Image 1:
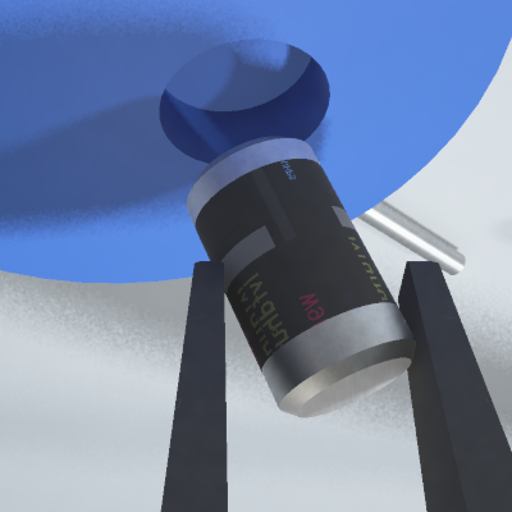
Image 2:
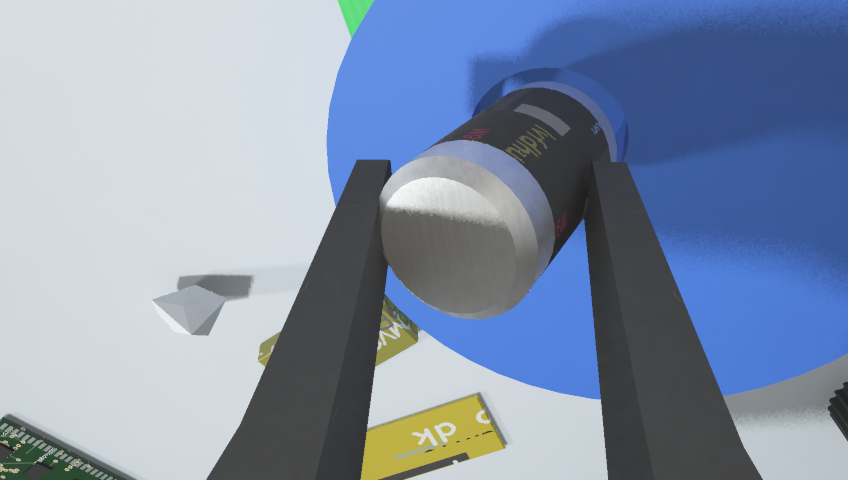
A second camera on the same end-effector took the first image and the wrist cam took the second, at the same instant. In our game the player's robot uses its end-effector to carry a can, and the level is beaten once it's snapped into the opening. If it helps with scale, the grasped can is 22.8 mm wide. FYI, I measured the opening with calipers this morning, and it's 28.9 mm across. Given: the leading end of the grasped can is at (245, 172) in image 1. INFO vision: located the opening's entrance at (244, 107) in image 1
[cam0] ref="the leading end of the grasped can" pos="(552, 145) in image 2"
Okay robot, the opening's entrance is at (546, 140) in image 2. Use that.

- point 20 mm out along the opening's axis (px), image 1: (263, 197)
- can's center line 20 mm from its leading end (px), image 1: (296, 273)
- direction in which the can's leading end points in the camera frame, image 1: [-0.39, -0.84, 0.39]
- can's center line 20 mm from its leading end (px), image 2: (507, 188)
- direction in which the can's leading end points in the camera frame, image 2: [0.47, -0.42, 0.78]
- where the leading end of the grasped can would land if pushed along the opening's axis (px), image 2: (555, 116)
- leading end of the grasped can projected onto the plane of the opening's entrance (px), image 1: (237, 129)
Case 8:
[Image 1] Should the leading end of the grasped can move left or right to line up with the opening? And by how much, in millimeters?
2.0 mm right
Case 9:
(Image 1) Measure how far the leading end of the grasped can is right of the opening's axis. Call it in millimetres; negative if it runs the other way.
-2.0
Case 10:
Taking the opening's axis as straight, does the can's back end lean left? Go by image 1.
no
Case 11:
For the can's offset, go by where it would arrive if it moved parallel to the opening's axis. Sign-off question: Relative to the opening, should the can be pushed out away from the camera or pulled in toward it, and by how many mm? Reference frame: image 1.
In toward the camera, 4.9 mm
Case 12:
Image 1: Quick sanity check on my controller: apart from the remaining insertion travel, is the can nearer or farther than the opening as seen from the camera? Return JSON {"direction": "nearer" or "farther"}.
{"direction": "farther"}
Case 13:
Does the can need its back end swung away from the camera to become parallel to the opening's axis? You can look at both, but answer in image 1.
no
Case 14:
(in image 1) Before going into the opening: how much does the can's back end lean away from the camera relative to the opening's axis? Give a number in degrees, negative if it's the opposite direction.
14
